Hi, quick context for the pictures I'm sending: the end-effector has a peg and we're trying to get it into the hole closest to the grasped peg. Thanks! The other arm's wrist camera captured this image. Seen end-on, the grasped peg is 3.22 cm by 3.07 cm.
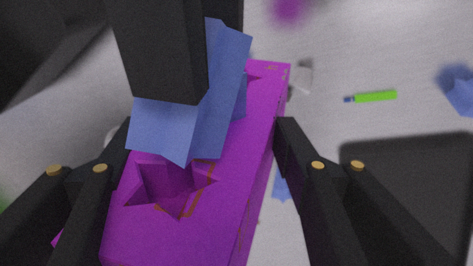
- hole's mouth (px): (169, 180)
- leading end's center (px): (172, 148)
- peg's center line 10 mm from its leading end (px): (179, 121)
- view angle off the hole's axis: 44.3°
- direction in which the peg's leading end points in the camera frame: [-0.27, 0.94, 0.22]
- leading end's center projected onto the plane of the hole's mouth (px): (176, 169)
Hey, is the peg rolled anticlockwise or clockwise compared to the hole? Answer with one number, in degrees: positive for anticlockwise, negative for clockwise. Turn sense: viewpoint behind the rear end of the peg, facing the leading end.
0.6
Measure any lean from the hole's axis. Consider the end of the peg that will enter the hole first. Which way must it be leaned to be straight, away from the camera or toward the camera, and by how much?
Away from the camera, 18.6°
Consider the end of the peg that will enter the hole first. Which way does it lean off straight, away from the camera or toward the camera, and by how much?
Toward the camera, 18.6°
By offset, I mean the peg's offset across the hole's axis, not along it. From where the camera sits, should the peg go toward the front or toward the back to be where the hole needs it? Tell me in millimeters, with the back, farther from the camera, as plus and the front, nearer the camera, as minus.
-4.6 mm
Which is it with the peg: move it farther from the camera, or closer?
Move it closer to the camera, 4.6 mm.
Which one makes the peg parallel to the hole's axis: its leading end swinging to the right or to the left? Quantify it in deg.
right, 21.8°
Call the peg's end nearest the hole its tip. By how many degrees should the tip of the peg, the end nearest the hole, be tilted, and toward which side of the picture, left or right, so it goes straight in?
21.8° to the right
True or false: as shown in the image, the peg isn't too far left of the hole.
True
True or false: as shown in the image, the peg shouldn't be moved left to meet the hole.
False
